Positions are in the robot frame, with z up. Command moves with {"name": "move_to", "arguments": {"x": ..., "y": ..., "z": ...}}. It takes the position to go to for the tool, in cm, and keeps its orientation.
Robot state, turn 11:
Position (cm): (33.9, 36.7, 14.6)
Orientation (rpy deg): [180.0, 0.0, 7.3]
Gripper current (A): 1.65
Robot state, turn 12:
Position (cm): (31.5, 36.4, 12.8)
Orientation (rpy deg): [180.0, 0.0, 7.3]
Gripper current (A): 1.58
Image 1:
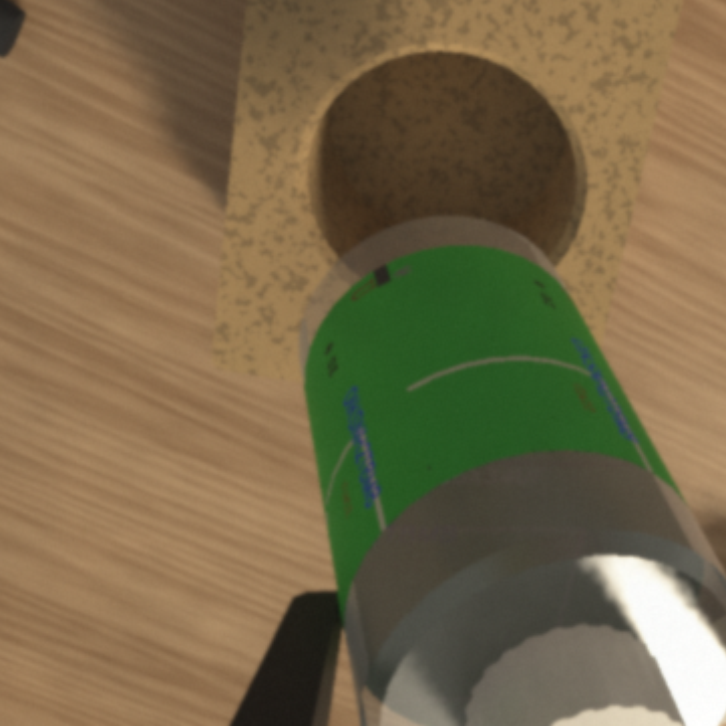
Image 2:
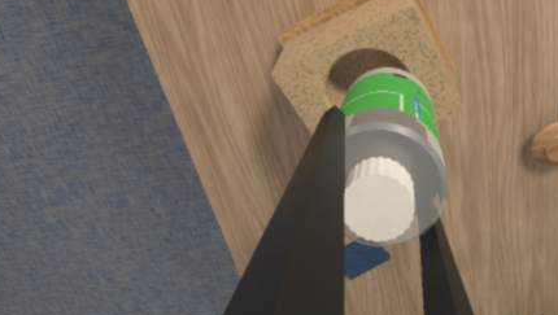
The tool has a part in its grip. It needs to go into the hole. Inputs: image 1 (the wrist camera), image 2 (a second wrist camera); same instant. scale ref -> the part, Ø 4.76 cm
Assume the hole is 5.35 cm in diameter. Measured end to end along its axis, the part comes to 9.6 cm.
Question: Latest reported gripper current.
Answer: 1.58 A
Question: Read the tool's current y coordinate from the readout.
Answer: 36.4 cm
